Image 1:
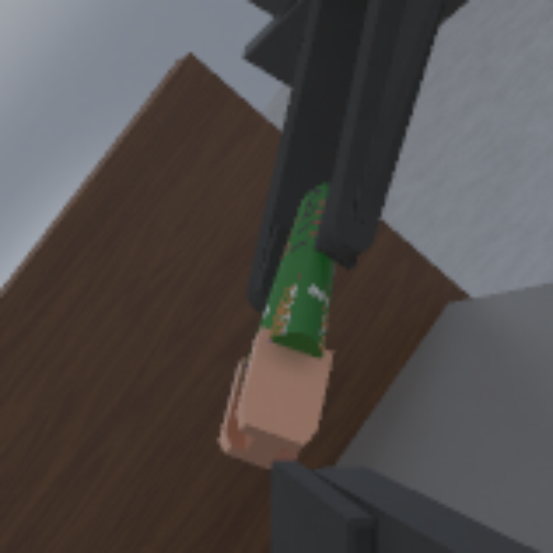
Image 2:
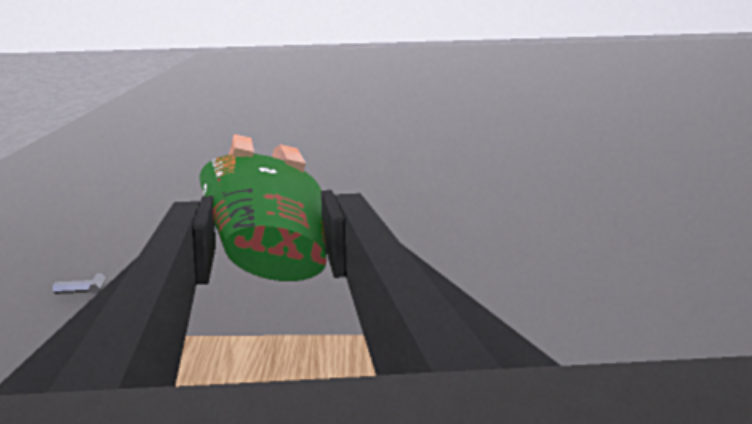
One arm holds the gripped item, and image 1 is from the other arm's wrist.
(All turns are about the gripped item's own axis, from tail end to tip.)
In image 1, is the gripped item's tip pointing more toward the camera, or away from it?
Toward
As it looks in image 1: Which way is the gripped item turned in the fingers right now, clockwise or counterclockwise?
Counterclockwise
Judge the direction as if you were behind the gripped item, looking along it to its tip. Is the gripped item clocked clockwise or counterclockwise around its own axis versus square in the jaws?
Clockwise
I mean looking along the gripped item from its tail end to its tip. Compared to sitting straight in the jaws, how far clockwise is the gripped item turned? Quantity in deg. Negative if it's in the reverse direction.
16
